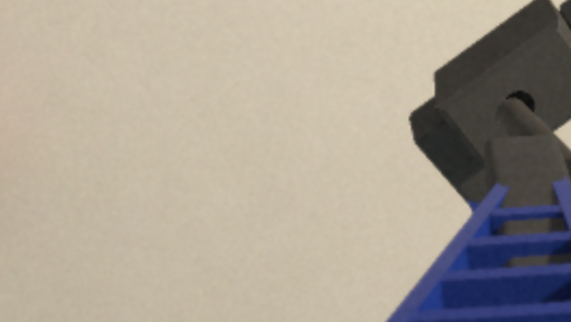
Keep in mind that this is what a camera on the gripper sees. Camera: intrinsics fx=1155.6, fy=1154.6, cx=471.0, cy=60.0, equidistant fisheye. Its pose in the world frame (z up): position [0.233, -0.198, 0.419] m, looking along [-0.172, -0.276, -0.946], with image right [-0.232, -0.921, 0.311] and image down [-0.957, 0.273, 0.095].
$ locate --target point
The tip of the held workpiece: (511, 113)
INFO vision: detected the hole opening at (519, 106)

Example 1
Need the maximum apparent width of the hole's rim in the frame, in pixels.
32 px
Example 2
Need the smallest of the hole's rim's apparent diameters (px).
30 px
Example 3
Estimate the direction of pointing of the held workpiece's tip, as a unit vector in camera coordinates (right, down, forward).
[-0.22, -0.22, 0.95]
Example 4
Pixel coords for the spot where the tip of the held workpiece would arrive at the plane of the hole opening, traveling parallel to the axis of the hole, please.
(504, 84)
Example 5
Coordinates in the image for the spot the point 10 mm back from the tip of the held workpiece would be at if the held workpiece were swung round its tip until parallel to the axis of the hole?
(516, 134)
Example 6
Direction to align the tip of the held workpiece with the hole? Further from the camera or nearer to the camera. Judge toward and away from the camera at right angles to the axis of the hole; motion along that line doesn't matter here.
further
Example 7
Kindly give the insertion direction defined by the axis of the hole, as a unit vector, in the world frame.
[0.08, -0.30, -0.95]
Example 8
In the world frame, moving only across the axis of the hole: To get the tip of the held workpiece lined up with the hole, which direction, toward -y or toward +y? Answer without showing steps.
-y
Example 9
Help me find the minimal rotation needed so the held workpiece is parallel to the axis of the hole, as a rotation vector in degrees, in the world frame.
[-11, 1, -1]
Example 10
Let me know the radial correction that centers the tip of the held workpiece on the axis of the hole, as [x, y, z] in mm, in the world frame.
[-4.4, -1.7, 0.2]
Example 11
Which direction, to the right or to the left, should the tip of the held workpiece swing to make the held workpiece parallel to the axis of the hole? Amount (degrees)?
right, 11°
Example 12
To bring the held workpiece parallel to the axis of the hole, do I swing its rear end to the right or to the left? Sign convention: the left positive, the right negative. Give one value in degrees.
11
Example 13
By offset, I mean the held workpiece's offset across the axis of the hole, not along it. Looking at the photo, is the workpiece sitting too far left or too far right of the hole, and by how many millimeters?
Too far left, 2 mm
